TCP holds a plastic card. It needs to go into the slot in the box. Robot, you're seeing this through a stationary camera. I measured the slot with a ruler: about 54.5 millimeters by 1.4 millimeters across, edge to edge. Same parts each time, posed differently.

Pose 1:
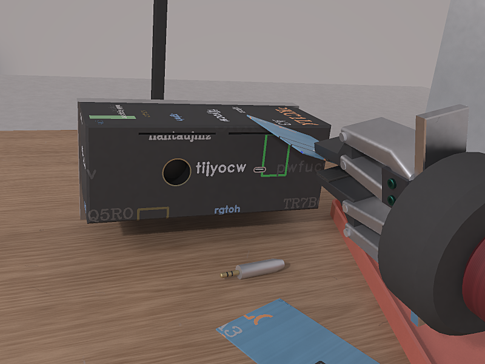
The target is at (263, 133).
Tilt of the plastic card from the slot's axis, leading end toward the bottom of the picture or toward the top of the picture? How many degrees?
0°

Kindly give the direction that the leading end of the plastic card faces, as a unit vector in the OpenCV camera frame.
[-0.35, -0.36, 0.87]

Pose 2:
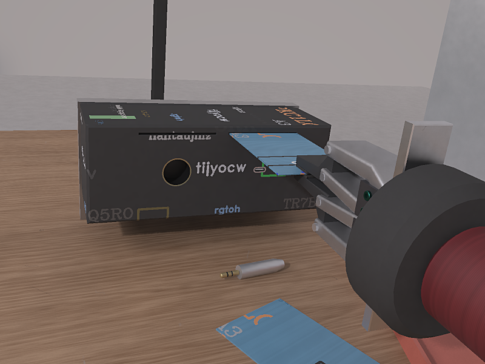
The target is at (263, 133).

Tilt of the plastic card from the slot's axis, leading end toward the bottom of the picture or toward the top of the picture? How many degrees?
0°

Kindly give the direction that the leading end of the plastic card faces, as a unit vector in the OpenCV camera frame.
[-0.35, -0.36, 0.87]

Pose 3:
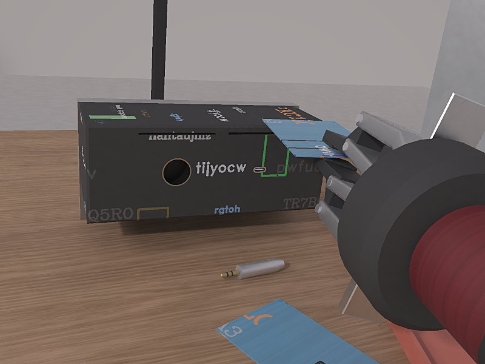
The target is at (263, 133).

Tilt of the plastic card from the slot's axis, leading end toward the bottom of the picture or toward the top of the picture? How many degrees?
1° down

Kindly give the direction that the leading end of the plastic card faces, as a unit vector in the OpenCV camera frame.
[-0.18, -0.35, 0.92]

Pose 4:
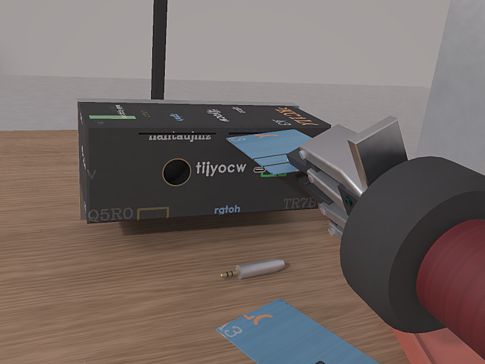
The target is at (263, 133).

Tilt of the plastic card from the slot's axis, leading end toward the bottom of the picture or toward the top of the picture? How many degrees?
3° down

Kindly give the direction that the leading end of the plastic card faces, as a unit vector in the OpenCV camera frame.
[-0.34, -0.31, 0.89]

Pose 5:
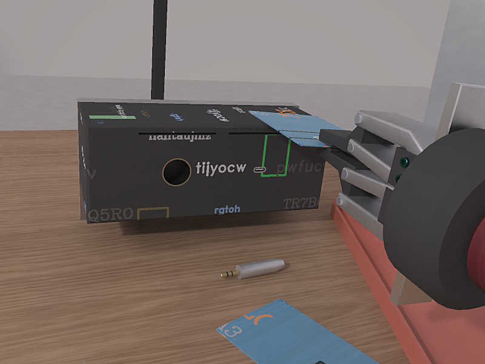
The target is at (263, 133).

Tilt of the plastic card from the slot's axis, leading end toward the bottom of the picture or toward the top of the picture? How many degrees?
1° down

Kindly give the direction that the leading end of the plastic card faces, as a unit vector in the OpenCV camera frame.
[-0.32, -0.35, 0.88]
